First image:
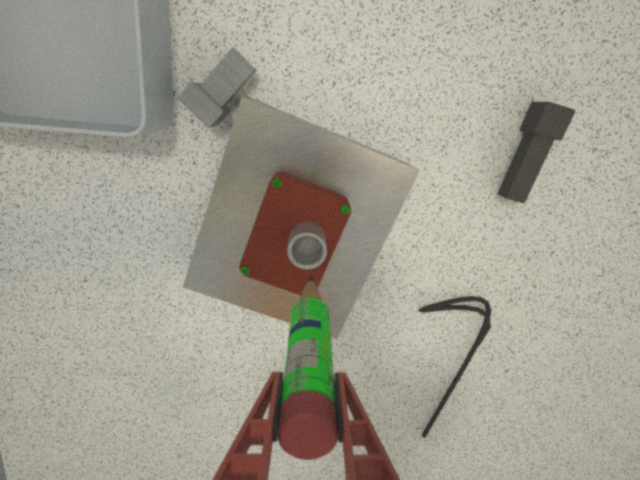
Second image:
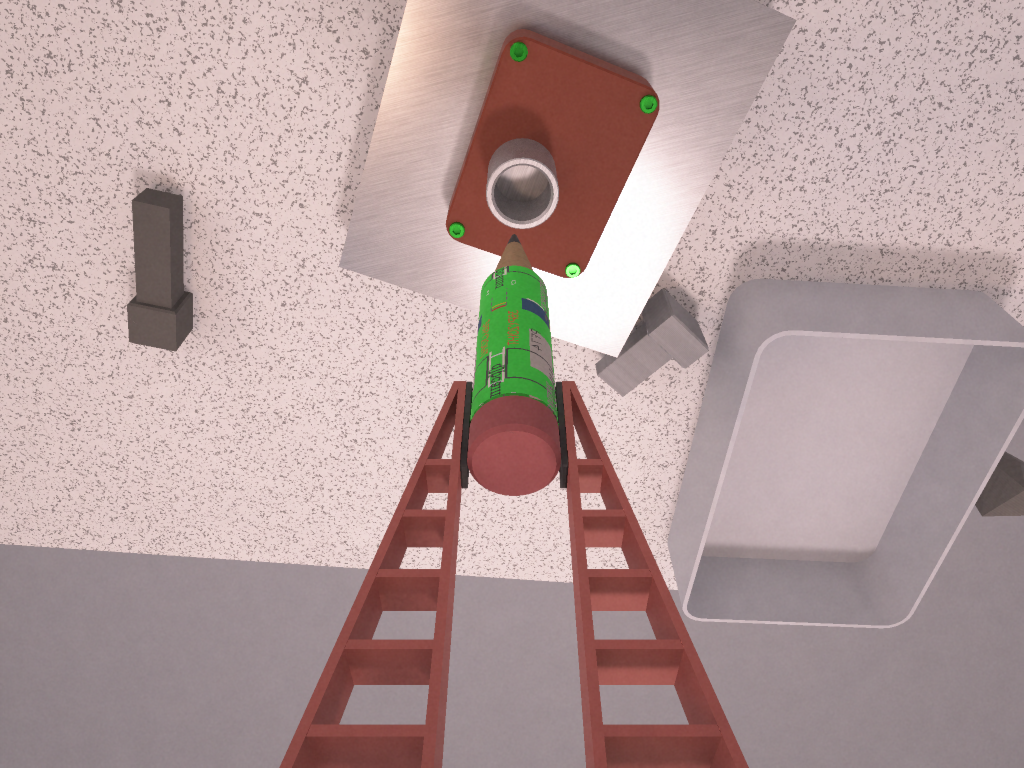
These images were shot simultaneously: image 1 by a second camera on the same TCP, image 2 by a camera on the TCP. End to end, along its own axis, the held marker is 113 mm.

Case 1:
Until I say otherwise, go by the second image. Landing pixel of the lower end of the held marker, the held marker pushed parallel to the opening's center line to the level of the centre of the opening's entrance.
(514, 194)

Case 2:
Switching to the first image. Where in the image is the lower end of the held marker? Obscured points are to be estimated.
(311, 277)

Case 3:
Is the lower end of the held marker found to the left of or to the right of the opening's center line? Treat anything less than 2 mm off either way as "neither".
Right

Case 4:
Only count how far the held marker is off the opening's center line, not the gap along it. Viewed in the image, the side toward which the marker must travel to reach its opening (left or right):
Left

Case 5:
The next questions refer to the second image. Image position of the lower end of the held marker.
(514, 236)

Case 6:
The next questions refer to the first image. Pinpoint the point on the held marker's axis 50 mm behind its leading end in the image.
(310, 324)

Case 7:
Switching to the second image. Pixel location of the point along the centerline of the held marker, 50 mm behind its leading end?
(514, 310)

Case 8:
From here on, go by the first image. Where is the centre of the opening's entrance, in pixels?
(307, 251)

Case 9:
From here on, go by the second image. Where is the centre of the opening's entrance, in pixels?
(522, 194)

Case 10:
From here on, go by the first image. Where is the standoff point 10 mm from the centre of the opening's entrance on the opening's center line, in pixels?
(306, 257)

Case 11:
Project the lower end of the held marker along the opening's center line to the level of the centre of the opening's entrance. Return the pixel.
(311, 251)

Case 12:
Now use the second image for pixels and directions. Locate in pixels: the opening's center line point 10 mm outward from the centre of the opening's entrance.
(522, 204)
